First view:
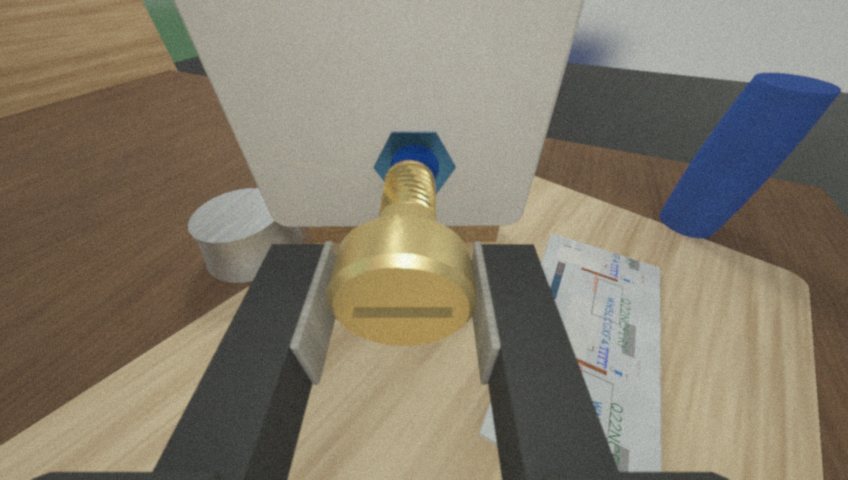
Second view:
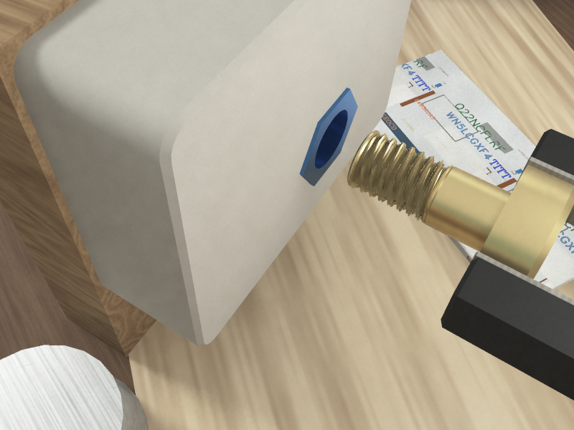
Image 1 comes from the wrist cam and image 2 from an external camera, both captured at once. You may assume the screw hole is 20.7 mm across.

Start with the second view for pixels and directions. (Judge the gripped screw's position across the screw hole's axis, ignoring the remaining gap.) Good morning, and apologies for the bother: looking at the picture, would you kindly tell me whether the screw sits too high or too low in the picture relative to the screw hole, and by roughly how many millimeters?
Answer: Too low, by 0.8 mm

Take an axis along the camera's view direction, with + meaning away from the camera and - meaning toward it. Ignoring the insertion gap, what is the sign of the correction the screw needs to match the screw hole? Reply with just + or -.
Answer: +
